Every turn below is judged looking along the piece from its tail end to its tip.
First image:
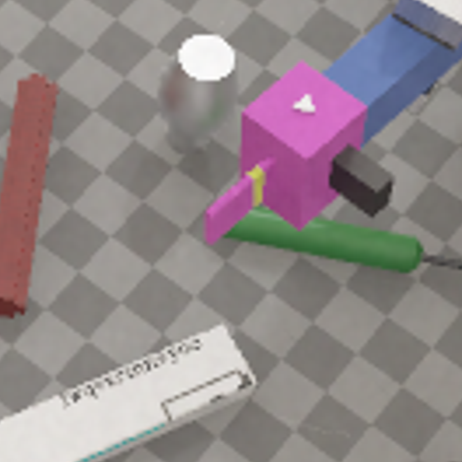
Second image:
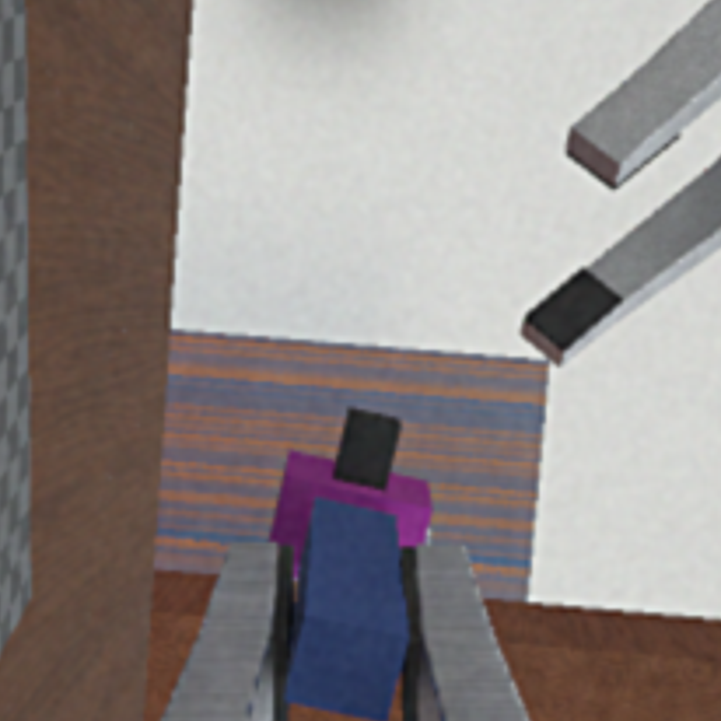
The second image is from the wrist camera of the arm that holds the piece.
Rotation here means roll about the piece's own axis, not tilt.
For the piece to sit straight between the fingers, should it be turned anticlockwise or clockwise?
anticlockwise
